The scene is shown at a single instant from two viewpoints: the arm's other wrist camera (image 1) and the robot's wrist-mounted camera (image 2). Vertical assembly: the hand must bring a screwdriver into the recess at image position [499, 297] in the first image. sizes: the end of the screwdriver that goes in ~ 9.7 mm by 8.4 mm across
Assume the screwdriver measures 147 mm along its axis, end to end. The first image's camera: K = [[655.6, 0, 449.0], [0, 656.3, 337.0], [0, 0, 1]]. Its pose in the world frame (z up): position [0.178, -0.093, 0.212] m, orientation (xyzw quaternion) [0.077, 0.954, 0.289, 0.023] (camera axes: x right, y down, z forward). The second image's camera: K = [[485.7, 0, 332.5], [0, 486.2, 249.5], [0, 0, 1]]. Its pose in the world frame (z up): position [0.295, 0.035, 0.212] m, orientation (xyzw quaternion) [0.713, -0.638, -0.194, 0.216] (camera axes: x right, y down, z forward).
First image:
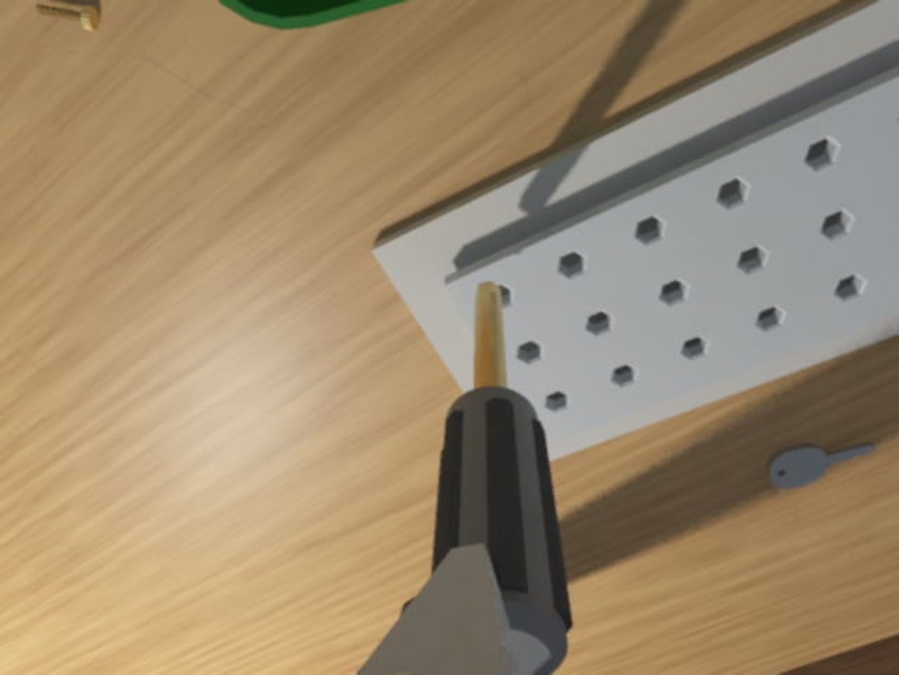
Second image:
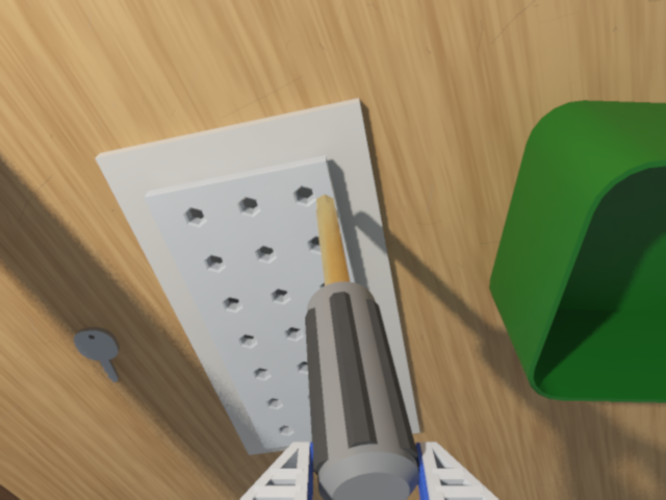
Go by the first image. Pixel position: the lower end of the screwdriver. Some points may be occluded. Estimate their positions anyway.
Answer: [487, 291]

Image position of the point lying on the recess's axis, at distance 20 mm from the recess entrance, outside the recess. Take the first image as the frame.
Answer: [503, 325]

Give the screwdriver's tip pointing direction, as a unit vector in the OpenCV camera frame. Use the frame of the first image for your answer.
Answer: [0.04, -0.49, 0.87]

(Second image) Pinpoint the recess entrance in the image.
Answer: [304, 196]

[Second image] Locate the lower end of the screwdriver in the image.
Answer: [324, 202]

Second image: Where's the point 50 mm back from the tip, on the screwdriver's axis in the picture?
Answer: [333, 260]

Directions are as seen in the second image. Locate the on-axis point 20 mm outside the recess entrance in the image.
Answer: [302, 215]

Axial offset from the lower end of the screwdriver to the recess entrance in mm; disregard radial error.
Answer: 11.9 mm

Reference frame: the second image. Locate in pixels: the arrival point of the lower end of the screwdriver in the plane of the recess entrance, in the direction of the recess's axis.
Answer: [325, 191]

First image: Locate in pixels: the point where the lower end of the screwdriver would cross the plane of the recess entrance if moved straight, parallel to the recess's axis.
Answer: [486, 276]

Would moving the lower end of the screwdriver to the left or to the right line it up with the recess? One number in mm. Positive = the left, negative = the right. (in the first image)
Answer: -4.2

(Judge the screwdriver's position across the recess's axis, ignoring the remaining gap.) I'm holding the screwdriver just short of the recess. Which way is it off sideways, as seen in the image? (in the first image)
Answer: Left.

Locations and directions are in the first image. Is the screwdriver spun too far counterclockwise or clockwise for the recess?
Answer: Clockwise

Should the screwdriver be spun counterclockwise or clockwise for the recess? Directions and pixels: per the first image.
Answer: Counterclockwise

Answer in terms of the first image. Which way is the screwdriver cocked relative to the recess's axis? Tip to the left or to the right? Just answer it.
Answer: Right

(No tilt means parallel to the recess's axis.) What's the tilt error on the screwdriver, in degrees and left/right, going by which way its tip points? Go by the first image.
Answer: 2° right

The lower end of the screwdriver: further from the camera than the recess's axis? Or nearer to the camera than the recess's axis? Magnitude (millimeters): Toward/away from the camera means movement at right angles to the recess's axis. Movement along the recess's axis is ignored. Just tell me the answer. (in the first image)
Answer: Nearer, 9.9 mm

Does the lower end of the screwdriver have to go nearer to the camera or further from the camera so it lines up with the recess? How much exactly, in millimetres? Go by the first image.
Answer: Further, 9.9 mm

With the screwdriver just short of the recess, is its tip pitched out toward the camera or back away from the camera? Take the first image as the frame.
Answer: Back away from the camera

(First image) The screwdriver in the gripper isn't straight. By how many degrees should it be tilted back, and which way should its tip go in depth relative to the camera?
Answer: 5°, tip toward the camera

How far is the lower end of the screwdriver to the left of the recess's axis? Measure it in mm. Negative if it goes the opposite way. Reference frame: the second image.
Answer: -10.1
